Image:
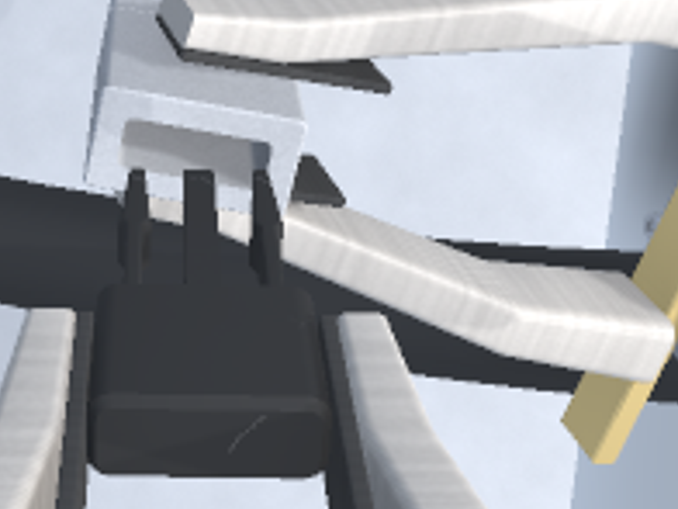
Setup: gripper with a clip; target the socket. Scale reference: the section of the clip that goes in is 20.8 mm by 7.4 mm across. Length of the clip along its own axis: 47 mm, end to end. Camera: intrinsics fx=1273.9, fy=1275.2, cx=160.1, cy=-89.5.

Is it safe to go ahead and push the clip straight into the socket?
Not yet. Roll the clip 10° clockwise, as seen from its rear end. Then guide it straight in.

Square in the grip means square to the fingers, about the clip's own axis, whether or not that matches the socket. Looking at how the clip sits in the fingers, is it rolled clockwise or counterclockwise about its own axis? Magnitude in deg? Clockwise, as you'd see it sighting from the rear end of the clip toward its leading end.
0°

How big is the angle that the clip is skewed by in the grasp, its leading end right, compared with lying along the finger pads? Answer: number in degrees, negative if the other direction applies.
0

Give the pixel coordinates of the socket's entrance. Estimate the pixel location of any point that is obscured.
(194,154)

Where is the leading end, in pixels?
(198,192)

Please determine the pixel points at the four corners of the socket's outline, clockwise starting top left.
(125,117), (274,143), (261,191), (115,166)

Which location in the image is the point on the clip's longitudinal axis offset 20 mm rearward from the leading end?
(201,281)

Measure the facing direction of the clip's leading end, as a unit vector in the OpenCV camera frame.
[0.01, -0.33, 0.94]

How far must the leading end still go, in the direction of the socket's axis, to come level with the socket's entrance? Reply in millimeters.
10.2 mm

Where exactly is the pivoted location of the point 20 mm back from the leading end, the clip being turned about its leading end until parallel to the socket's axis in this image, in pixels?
(201,281)

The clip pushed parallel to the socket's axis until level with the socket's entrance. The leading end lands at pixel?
(196,153)
